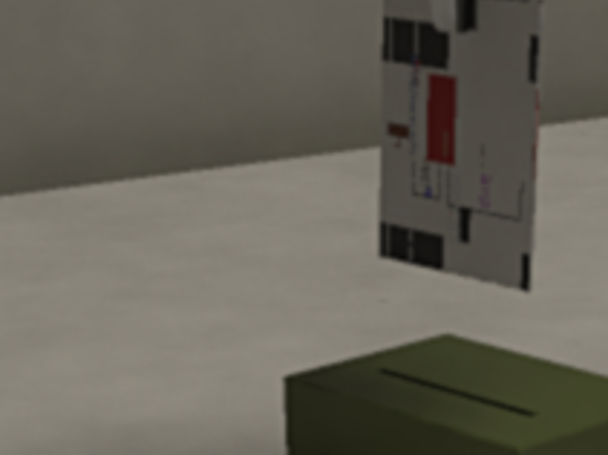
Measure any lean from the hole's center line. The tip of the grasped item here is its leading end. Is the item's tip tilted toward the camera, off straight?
Yes.
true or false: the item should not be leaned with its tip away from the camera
false
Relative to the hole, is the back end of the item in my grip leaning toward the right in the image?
Yes
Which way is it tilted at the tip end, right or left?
left
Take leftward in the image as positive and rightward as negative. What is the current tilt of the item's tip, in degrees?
3°
